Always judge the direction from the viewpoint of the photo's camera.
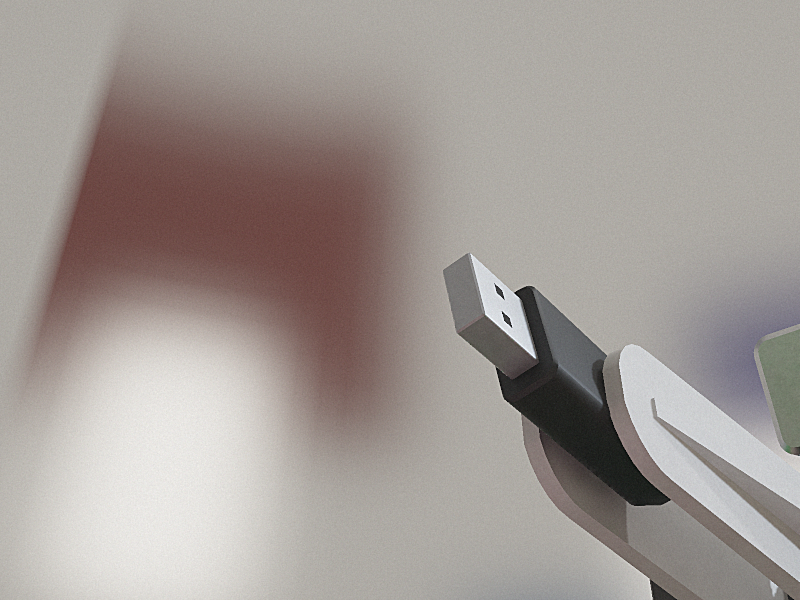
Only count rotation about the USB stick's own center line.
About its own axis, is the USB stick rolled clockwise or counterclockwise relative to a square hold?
Counterclockwise

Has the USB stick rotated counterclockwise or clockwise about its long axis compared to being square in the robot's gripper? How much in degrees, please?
Counterclockwise, 10°
